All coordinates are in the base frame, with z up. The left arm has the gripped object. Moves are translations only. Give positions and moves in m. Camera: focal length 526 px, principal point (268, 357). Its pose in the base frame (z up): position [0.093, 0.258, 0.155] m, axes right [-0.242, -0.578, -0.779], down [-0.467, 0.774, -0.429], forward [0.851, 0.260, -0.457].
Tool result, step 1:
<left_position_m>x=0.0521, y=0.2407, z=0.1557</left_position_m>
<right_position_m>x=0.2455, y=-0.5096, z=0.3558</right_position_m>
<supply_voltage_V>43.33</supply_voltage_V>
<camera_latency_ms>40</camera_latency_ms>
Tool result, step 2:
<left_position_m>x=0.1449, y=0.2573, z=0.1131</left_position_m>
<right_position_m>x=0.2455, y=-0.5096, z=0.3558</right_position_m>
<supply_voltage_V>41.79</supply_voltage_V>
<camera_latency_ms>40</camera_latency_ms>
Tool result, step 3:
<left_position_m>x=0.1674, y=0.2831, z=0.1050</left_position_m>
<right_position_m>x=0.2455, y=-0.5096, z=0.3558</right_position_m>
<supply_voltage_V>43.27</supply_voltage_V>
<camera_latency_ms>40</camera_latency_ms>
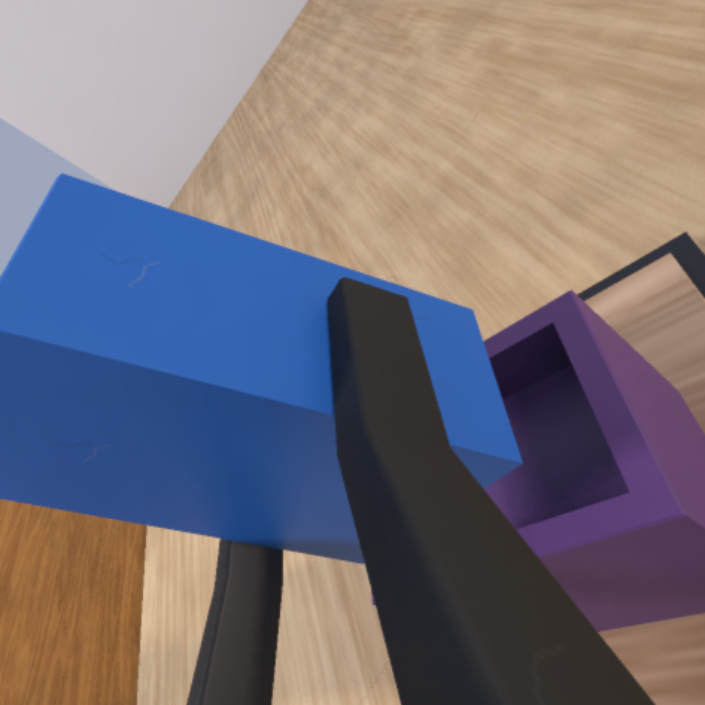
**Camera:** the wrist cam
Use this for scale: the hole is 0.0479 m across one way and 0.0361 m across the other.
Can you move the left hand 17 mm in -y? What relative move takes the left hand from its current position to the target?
x=0.0000, y=-0.0170, z=0.0000

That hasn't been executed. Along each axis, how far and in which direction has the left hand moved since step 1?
x=0.1153, y=0.0424, z=-0.0507

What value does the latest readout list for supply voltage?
43.27 V

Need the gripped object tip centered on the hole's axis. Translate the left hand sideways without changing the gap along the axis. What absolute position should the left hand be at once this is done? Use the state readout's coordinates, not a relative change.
x=0.1718, y=0.2807, z=0.1050
